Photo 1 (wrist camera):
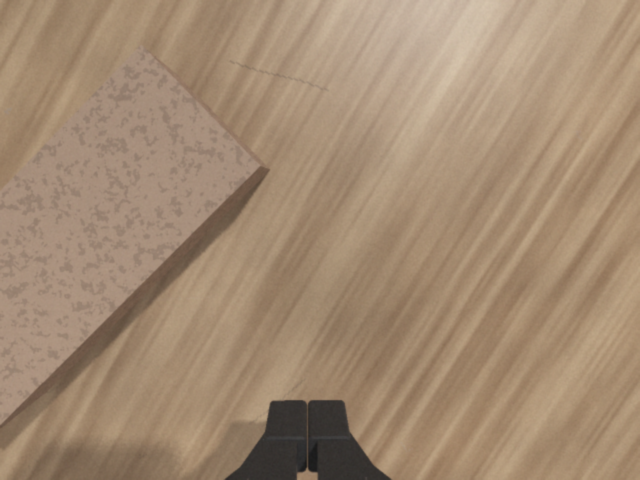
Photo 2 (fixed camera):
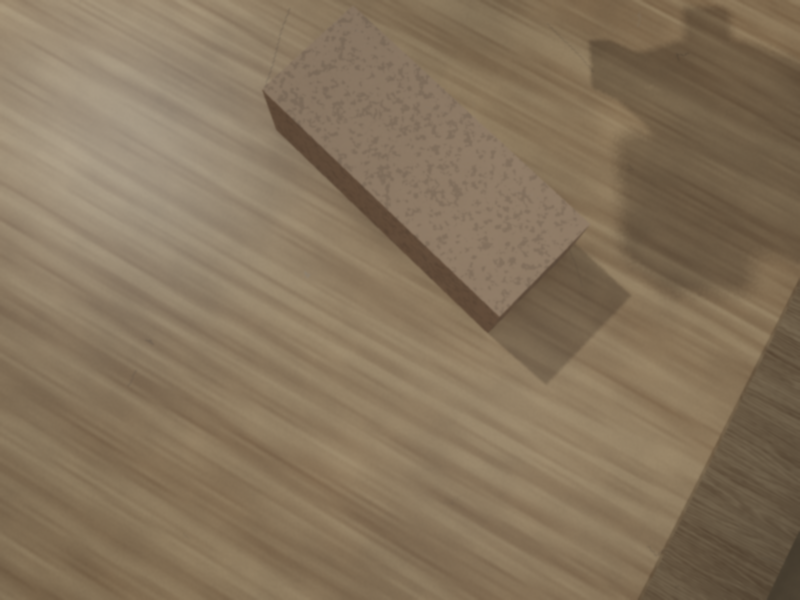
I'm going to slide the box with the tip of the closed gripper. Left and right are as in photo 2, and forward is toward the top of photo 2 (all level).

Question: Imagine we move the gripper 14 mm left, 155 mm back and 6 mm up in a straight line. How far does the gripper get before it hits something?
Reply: All the way
